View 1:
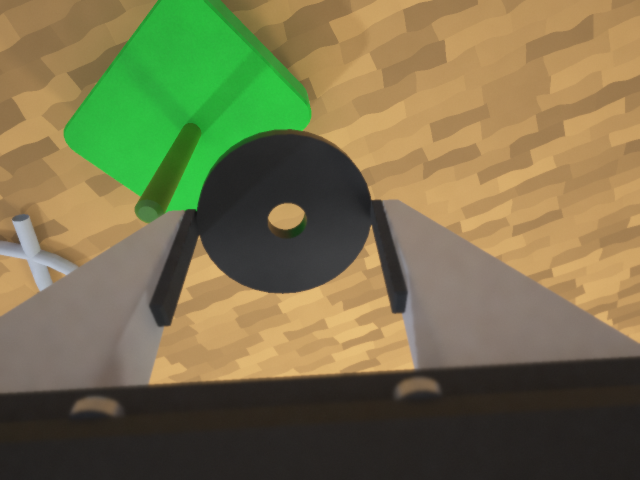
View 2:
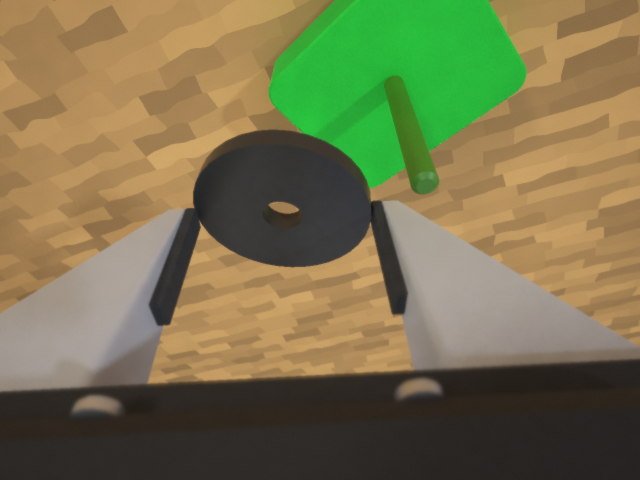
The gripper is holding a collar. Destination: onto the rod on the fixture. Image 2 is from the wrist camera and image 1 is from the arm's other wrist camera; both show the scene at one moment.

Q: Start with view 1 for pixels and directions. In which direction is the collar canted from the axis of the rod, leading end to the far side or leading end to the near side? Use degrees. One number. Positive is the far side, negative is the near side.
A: 7
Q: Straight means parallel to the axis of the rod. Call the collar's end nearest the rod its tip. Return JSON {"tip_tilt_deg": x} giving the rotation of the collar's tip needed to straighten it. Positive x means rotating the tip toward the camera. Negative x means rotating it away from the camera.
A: {"tip_tilt_deg": 7}
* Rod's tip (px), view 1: (147, 214)
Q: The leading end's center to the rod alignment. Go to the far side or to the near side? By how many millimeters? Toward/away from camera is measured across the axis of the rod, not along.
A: Far side, 13.2 mm
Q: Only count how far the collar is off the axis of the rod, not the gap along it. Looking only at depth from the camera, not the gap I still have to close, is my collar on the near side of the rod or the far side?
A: It's on the near side.
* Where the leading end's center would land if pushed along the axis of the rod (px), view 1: (285, 203)
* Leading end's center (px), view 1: (285, 212)
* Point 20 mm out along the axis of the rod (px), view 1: (121, 263)
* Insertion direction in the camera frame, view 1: [-0.09, -0.54, 0.84]
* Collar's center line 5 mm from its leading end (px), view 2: (282, 215)
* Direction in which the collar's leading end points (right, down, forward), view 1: [-0.15, -0.44, 0.89]
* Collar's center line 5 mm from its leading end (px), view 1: (287, 221)
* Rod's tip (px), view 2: (425, 186)
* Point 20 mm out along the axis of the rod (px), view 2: (443, 243)
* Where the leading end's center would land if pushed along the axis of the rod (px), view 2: (286, 188)
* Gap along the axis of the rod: 4.7 mm
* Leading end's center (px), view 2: (285, 200)
